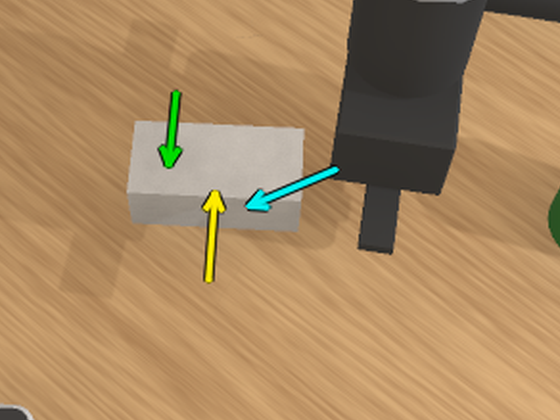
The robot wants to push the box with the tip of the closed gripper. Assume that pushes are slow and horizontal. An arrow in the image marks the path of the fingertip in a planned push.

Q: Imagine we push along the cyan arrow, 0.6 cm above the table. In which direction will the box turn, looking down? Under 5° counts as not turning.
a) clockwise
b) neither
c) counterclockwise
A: a
